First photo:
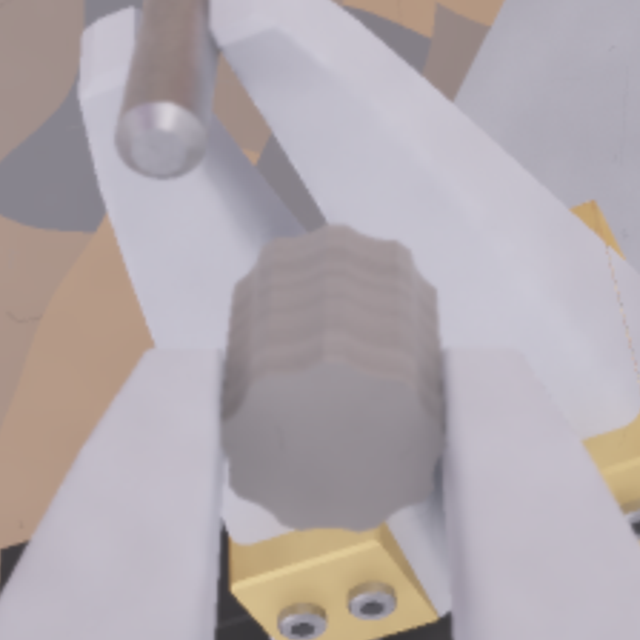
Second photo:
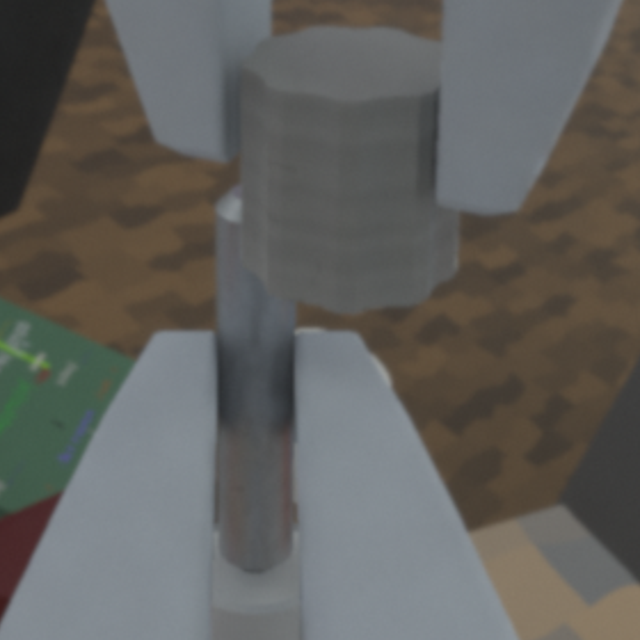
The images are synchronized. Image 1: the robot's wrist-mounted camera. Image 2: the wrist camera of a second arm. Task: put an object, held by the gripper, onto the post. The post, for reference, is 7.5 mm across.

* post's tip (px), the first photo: (158, 151)
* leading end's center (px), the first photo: (334, 305)
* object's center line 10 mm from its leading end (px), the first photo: (332, 387)
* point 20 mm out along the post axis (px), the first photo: (130, 311)
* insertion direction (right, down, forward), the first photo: [0.02, -0.49, 0.87]
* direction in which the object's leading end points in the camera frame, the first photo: [0.02, -0.49, 0.87]
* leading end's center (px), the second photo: (348, 261)
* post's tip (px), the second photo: (256, 191)
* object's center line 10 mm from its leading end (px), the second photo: (351, 145)
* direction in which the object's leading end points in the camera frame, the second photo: [0.00, 0.96, 0.30]
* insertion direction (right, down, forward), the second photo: [0.00, 0.96, 0.30]
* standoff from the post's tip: 0.002 m
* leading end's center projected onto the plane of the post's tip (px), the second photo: (348, 287)
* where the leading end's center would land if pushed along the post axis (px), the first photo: (335, 287)

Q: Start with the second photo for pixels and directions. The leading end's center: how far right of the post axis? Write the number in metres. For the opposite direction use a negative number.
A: +0.008

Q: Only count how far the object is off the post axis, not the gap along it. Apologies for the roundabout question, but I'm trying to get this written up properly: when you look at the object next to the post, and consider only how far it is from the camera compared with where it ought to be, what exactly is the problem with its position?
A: It's too close to the camera

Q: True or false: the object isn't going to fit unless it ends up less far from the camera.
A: False

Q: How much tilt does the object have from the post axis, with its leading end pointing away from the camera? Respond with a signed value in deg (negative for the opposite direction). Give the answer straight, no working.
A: 0

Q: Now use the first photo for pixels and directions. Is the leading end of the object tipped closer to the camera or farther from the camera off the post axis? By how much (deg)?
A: 0°

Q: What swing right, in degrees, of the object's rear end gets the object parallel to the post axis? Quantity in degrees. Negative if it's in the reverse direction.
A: 0
